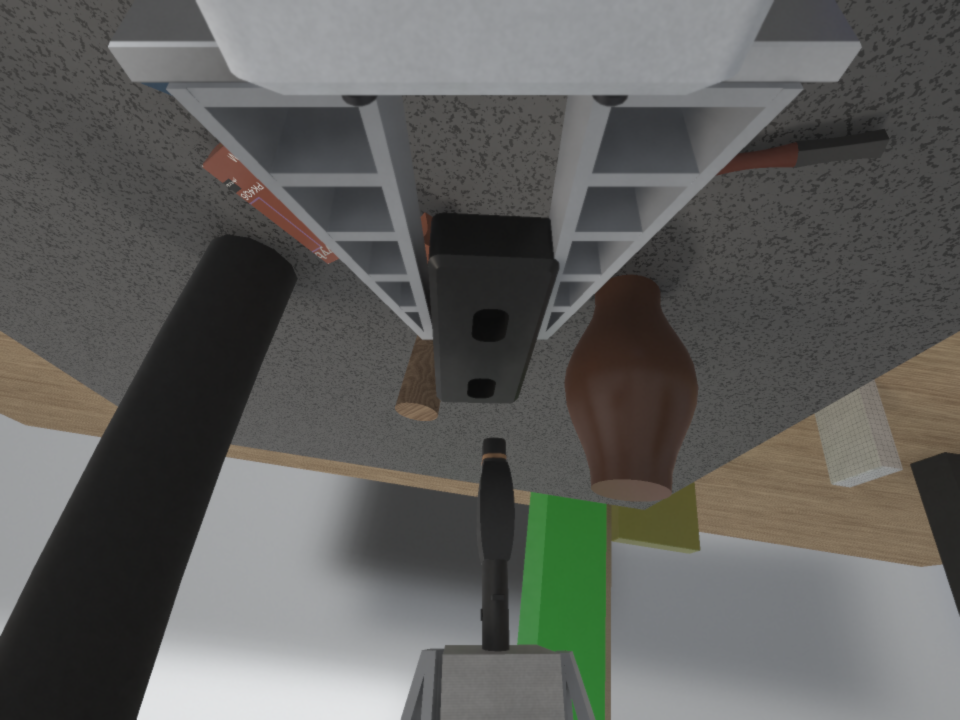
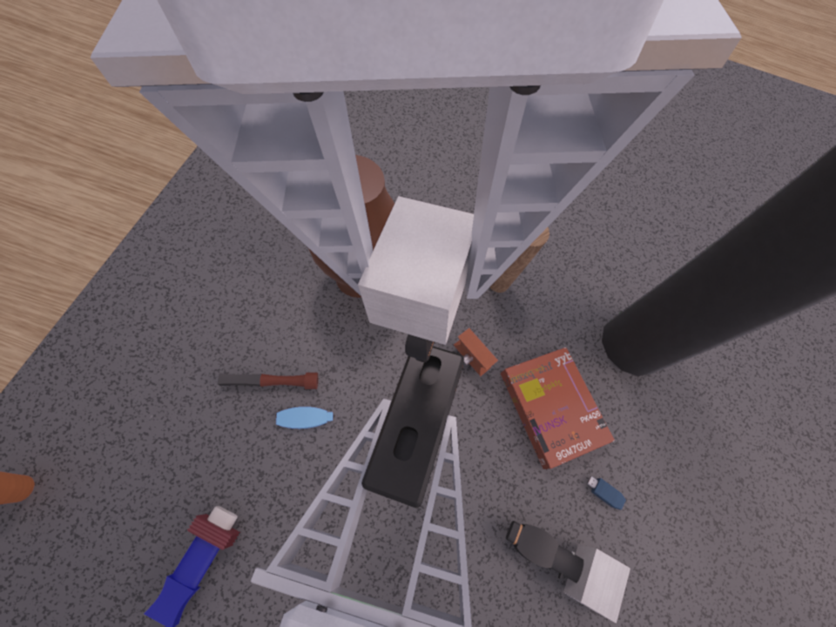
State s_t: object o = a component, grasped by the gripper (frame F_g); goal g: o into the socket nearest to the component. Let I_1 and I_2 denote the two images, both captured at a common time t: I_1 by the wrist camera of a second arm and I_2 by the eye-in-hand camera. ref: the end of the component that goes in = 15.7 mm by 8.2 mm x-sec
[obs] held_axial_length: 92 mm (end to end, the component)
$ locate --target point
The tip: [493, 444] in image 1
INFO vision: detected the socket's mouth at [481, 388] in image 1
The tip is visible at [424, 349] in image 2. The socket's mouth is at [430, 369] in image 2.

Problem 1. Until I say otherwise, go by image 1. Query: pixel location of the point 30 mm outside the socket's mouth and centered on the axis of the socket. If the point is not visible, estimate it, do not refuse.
[481, 467]
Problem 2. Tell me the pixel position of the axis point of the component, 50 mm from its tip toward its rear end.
[495, 600]
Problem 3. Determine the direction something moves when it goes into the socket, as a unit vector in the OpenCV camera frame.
[0.00, -0.88, 0.48]
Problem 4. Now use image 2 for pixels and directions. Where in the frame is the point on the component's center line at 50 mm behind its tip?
[423, 305]
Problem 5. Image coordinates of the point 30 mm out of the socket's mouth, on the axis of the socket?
[430, 350]
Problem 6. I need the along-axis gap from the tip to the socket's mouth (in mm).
20.4 mm
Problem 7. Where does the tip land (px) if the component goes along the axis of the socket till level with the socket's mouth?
[424, 361]
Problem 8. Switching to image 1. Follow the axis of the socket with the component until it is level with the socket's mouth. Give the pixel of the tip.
[492, 393]
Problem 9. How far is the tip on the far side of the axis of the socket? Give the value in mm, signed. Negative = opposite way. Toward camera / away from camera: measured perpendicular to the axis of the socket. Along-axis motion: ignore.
+3.9
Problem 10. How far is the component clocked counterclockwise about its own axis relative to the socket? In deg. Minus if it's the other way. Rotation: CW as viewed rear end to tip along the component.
0
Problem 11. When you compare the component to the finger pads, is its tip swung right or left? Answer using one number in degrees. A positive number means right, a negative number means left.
0
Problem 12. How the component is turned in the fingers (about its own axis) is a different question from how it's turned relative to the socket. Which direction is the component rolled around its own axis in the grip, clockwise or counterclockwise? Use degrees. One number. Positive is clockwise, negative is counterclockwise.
+19
